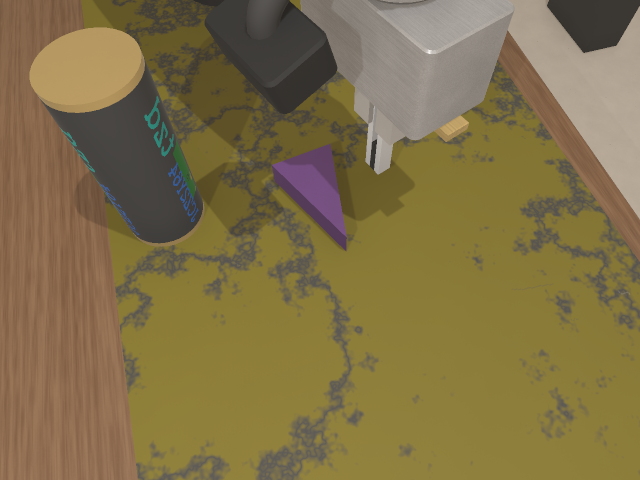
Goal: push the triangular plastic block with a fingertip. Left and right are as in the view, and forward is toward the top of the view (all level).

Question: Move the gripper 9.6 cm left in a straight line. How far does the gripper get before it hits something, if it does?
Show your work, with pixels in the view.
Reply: Path of the gripper's tip: [377, 165] to [244, 168]
Height above the table: 1.0 cm to 1.0 cm
After 2.4 cm, a finger hits the triangular plastic block at [332, 162].
Answer: About 2.4 cm
